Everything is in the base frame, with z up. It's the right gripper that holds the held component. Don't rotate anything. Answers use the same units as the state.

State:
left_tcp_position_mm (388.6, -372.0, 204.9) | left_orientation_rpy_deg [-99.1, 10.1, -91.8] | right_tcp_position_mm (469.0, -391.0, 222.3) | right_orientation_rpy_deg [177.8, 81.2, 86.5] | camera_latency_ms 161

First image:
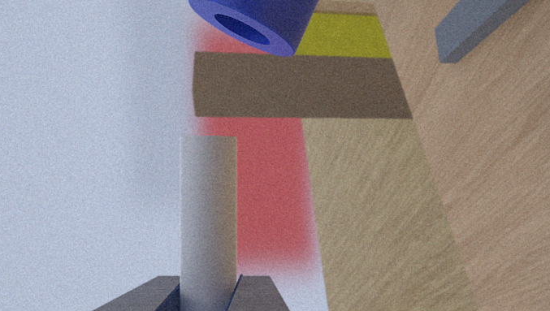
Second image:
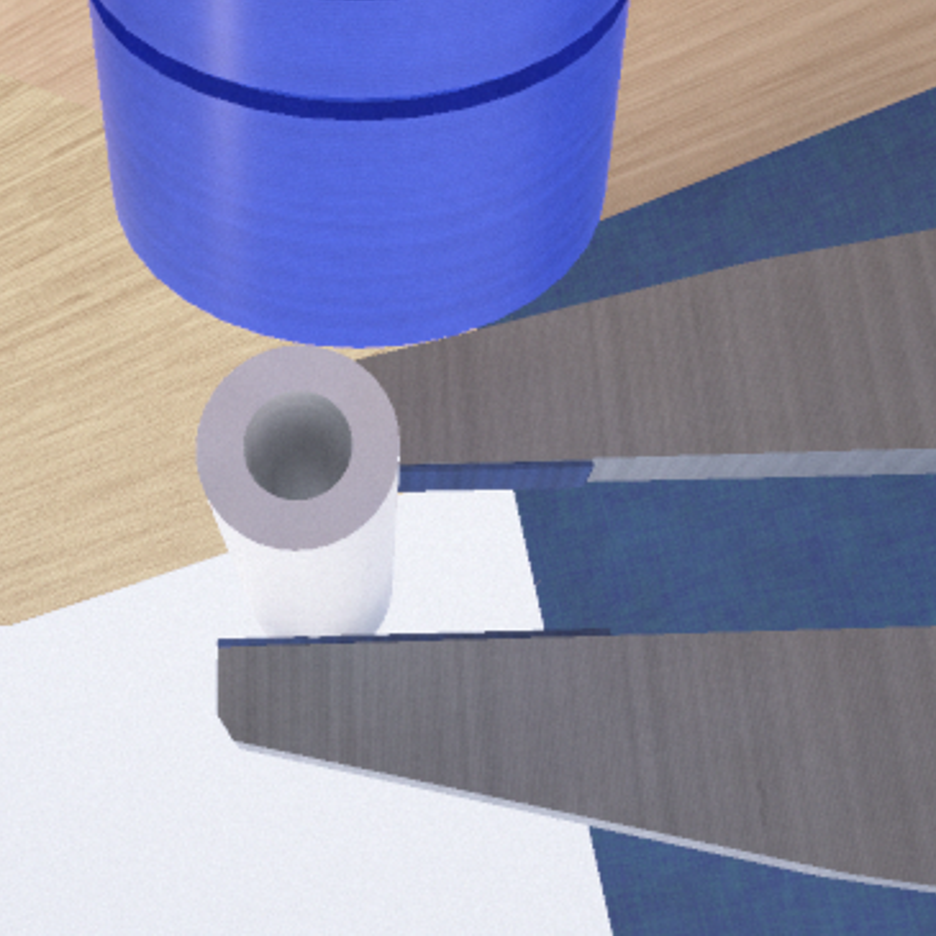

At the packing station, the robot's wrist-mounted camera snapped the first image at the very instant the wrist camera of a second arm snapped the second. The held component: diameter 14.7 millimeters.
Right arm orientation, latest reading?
[177.8, 81.2, 86.5]
